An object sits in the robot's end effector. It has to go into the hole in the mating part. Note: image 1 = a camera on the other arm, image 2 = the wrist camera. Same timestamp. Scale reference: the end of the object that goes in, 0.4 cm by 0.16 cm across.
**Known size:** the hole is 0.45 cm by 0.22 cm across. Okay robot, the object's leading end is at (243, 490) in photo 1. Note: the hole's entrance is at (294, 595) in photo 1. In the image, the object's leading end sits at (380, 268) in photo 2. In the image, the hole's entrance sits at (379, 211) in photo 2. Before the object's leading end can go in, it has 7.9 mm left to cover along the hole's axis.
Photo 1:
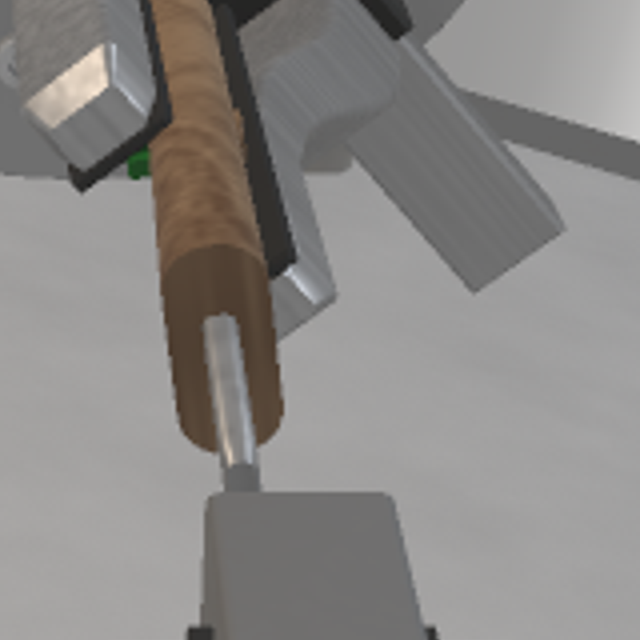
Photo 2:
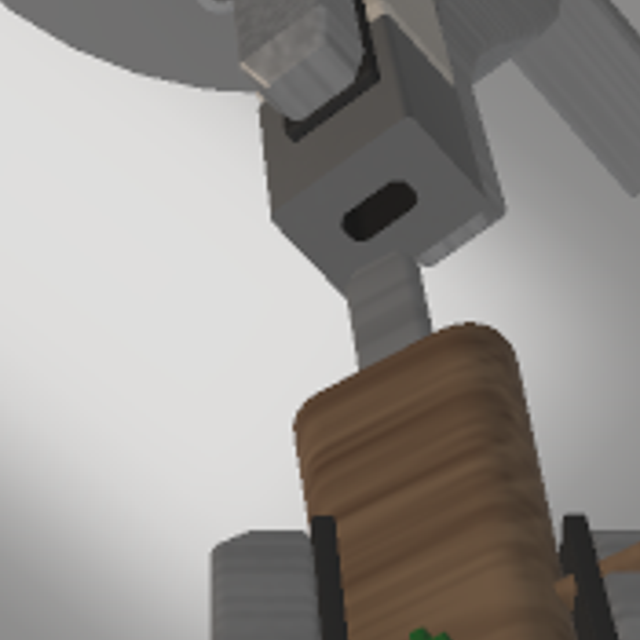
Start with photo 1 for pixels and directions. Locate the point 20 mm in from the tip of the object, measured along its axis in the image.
(210, 267)
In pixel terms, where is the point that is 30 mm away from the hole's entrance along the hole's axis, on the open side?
(236, 244)
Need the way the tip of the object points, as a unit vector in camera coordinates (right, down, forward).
[0.00, 0.47, -0.88]
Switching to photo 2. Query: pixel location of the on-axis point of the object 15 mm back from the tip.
(412, 437)
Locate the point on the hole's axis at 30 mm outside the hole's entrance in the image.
(445, 553)
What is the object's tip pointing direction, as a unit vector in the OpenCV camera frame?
[-0.02, -0.49, 0.87]
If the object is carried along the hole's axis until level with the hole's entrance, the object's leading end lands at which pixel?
(366, 192)
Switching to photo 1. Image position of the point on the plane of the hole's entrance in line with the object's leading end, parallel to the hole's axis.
(259, 599)
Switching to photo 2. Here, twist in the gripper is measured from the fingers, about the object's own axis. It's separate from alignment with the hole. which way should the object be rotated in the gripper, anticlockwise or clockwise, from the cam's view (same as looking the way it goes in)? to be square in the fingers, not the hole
clockwise
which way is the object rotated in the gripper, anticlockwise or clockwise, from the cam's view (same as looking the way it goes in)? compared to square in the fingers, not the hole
anticlockwise
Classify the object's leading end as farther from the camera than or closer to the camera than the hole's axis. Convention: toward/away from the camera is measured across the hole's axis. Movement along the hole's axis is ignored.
Closer
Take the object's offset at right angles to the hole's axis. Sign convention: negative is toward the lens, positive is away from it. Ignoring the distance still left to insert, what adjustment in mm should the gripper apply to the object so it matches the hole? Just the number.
1.3
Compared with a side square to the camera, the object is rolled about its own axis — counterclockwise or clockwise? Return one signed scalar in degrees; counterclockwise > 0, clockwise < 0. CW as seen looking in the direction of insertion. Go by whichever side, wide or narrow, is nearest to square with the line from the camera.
+20.3
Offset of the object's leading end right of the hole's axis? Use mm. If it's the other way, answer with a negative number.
-0.5
